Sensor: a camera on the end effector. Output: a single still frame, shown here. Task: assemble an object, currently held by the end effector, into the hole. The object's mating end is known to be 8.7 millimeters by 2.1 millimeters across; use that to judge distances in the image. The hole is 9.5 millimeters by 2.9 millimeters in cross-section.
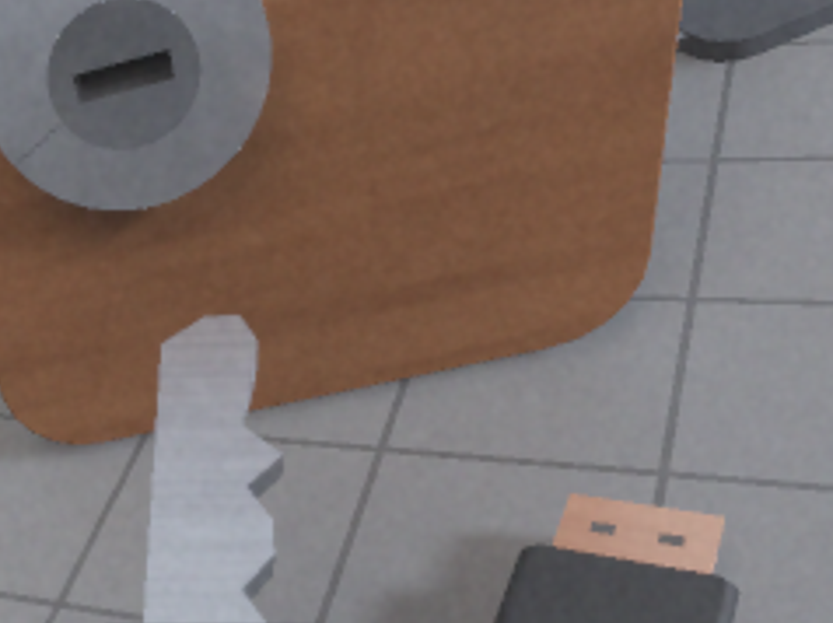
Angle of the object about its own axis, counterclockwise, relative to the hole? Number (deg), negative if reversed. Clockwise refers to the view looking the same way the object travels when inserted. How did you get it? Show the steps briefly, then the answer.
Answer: Across its tip, its midline runs from (204,327) to (239,326)
Matched to the hole, that would run from (204,329) to (239,324)
So it's rolled about 8° clockwise
Final answer: -8
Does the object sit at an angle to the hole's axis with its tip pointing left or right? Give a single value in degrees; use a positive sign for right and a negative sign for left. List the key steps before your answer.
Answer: Tip at (222,327)
20 mm back along its center line: (218,529)
If it were straight, that would be at (254,513)
The difference has a component of 38.1 px left
At about 15.74 px/mm, that's 38.1 / 15.74 = 2.4 mm
Its rear end leans asin(2.4 / 20) = 7° that way, so its tip points right
Final answer: 7
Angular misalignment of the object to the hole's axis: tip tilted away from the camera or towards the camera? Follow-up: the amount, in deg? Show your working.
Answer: Tip at (222,327)
20 mm back along its center line: (218,529)
If it were straight, that would be at (254,513)
The difference has a component of 12.7 px away from the camera
At about 10.91 px/mm, that's 12.7 / 10.91 = 1.2 mm
Its rear end leans asin(1.2 / 20) = 3° that way, so its tip points towards the camera
Final answer: Towards, 3°
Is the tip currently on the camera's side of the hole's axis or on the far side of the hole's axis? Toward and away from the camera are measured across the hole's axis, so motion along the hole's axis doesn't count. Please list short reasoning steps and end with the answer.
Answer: Tip at (222,327), hole at (123,76)
Gap along the axis ≈ 38.1 mm
Pushed straight in, it lands at (180,93)
Its miss has a component of 27.2 px away from the camera
Scale that way ≈ 10.18 px/mm
Offset = 27.2 / 10.18 = 2.7 mm
Final answer: Far side
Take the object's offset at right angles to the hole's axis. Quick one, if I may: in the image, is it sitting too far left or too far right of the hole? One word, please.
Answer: right
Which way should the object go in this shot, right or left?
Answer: It should go left.
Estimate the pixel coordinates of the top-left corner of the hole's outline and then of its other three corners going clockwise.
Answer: (72,75), (169,48), (175,78), (79,103)
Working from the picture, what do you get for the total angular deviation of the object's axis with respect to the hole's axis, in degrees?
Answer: 8°
